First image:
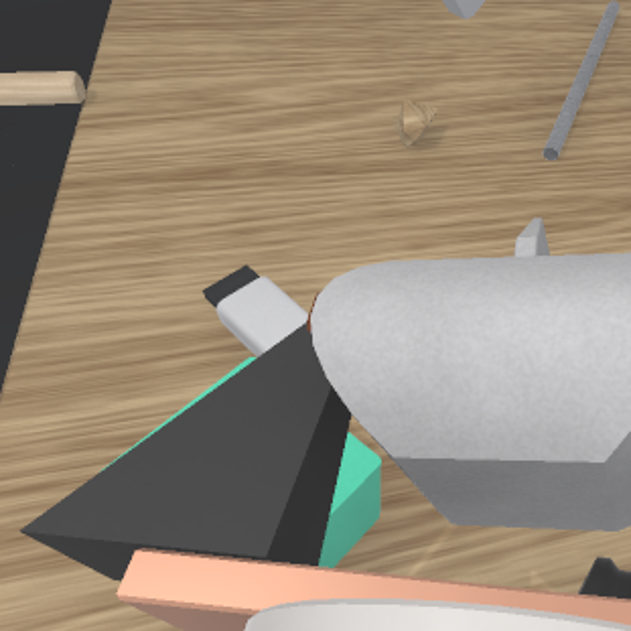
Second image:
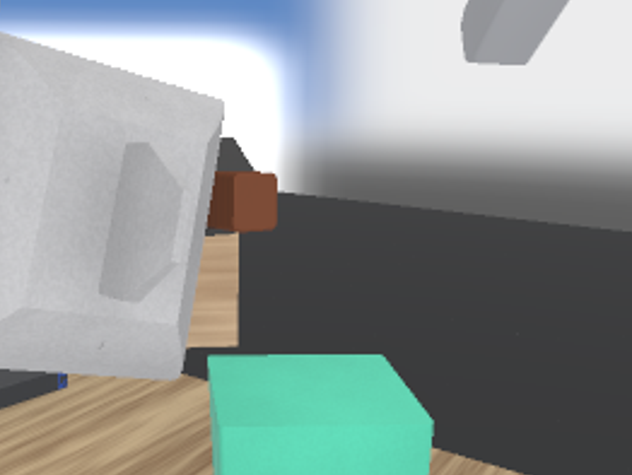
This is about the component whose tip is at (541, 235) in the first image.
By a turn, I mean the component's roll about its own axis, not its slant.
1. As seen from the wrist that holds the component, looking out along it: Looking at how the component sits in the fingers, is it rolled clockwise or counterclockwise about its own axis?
Counterclockwise

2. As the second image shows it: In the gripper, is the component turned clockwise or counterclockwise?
Clockwise

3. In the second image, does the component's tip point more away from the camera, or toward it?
Toward

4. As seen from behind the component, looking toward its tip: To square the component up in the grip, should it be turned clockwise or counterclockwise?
Clockwise
